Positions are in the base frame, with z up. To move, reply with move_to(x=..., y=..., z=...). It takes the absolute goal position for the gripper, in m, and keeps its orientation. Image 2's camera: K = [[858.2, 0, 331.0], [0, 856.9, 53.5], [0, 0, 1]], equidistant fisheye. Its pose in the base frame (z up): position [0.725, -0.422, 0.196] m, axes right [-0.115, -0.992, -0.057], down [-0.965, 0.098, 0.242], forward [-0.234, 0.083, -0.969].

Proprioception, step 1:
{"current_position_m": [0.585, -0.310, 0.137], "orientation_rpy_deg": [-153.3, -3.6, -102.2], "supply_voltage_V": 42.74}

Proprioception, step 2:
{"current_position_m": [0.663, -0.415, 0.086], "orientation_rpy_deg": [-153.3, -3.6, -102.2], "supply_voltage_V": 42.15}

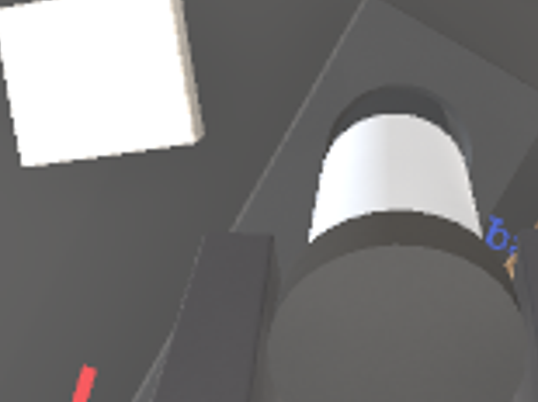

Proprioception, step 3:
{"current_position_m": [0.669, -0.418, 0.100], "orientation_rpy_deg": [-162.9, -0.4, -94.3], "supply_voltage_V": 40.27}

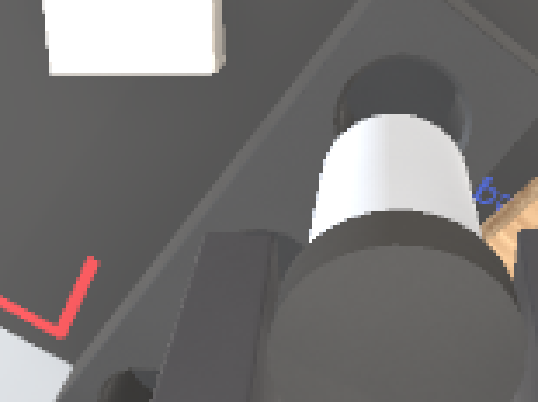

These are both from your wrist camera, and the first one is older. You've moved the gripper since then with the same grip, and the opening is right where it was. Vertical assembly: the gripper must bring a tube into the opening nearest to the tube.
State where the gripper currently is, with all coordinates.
[0.669, -0.418, 0.100]
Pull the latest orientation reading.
[-162.9, -0.4, -94.3]
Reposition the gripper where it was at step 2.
move_to(x=0.663, y=-0.415, z=0.086)
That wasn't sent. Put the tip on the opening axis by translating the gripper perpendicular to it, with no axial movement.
move_to(x=0.669, y=-0.420, z=0.100)
